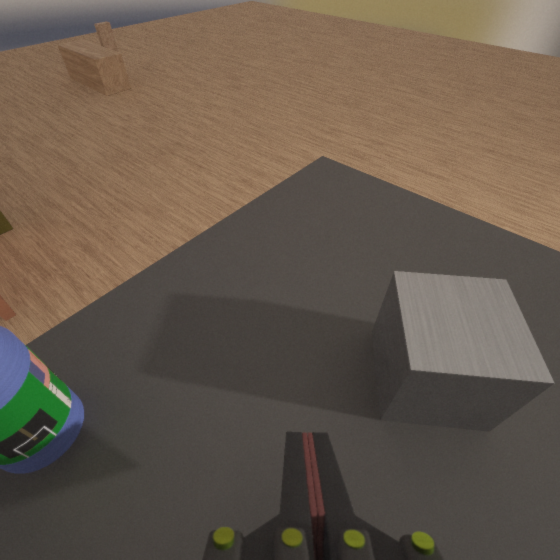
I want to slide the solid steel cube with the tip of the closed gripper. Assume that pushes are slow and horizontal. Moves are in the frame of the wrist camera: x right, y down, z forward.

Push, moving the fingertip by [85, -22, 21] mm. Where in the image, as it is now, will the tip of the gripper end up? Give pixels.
[501, 380]

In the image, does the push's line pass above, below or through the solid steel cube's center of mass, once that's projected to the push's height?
Below it

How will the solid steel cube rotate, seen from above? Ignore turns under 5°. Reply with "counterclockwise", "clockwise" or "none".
counterclockwise

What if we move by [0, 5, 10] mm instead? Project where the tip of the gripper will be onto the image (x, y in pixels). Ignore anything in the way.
[304, 456]
